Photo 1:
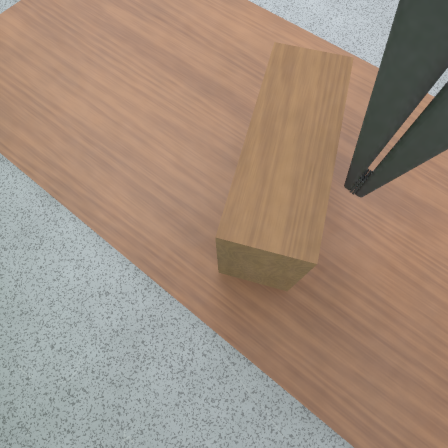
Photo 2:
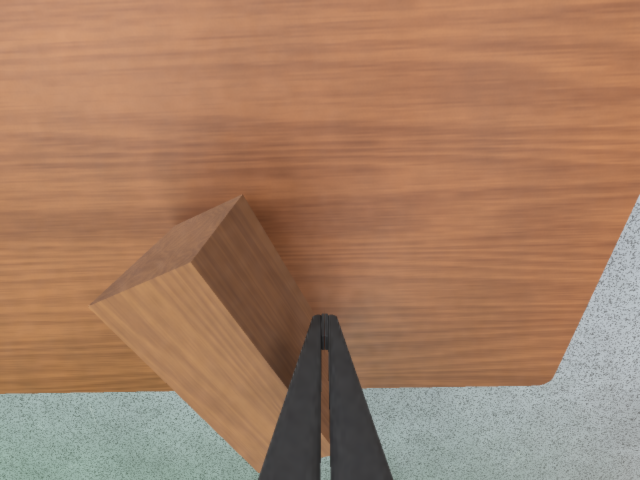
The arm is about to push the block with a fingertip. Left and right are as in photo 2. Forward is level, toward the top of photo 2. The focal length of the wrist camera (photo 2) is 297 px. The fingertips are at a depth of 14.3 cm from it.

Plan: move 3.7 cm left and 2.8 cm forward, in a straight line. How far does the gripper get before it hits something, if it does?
About 1.7 cm
